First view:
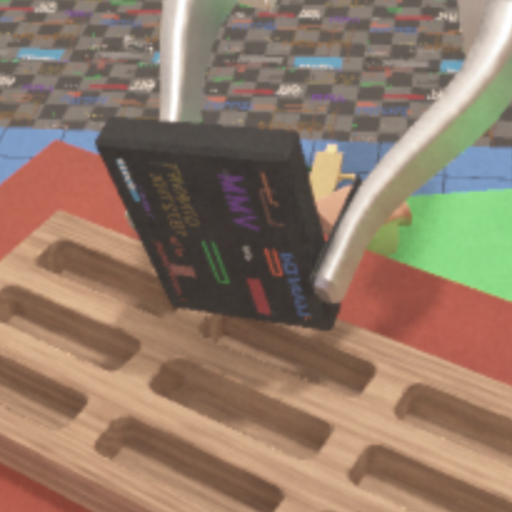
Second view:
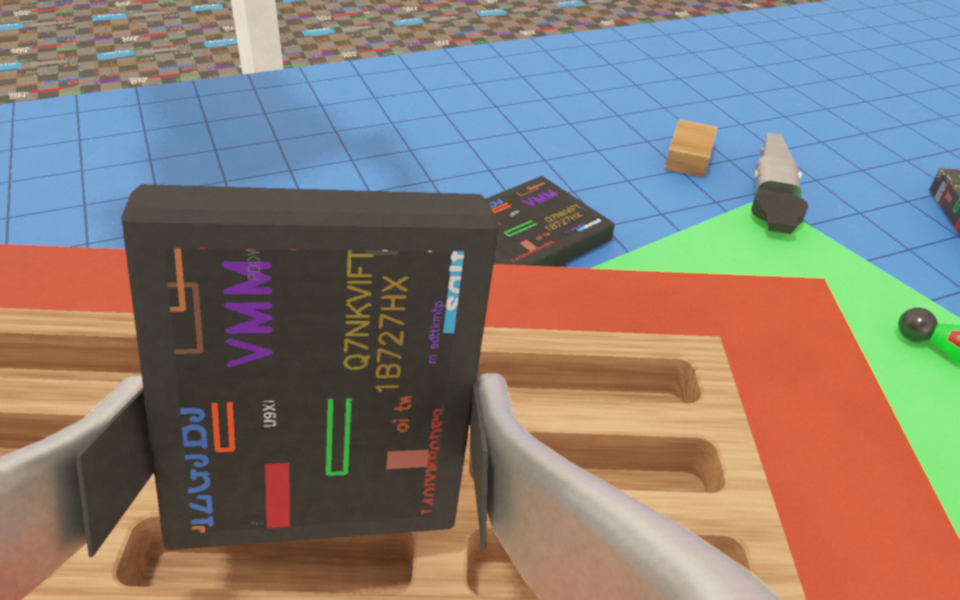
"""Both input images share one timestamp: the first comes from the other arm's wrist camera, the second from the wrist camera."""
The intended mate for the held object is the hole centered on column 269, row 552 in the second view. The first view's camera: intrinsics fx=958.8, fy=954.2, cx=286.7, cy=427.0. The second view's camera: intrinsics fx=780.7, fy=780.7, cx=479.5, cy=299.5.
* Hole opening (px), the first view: (285, 347)
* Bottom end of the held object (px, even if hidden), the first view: (255, 308)
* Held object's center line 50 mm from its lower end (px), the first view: (207, 175)
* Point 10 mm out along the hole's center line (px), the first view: (283, 322)
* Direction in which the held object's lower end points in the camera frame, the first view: [0.20, 0.53, 0.82]
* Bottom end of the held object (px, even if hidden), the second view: (314, 522)
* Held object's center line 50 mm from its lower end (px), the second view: (318, 280)
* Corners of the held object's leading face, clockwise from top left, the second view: (177, 516), (440, 499), (446, 528), (172, 549)
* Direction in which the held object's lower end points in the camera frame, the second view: [-0.12, 0.85, 0.52]
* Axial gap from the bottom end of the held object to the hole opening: 10.9 mm
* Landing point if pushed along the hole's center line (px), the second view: (319, 555)
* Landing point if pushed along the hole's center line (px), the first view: (258, 335)
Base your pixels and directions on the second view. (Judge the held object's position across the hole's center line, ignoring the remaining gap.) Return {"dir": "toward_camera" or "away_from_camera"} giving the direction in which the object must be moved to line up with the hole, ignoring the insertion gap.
{"dir": "away_from_camera"}
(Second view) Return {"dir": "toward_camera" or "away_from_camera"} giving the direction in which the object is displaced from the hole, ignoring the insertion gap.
{"dir": "toward_camera"}
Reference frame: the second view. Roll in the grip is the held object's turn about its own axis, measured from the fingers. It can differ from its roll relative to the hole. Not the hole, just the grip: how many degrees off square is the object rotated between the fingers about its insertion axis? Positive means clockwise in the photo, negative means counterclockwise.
-8°
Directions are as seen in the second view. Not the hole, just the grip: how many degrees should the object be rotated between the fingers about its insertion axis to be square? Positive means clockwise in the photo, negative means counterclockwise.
8°
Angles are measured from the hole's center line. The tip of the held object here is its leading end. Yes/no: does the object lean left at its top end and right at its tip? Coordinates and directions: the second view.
no
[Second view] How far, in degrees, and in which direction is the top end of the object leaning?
7° to the right
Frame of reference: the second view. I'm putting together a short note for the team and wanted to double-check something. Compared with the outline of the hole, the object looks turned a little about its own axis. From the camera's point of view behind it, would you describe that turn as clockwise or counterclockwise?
Counterclockwise
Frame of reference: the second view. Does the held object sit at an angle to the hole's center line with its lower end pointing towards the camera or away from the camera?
Towards
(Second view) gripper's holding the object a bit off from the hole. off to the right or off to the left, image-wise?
to the right
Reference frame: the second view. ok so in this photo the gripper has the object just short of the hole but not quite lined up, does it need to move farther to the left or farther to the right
farther to the left
